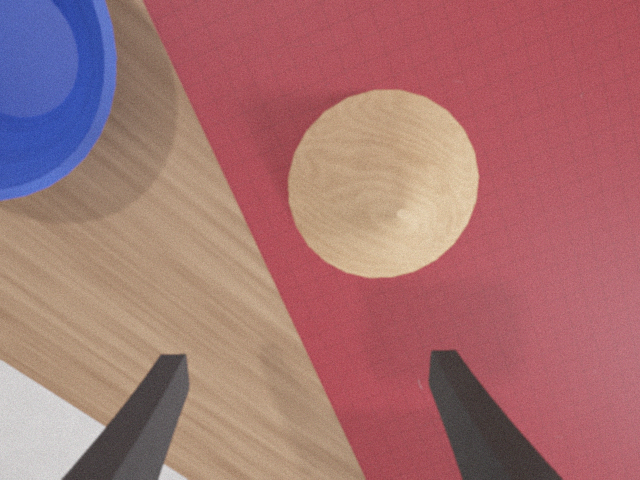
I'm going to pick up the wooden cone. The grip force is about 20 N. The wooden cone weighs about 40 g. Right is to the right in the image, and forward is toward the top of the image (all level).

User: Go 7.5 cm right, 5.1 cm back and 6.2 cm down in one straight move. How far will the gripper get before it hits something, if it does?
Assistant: All the way
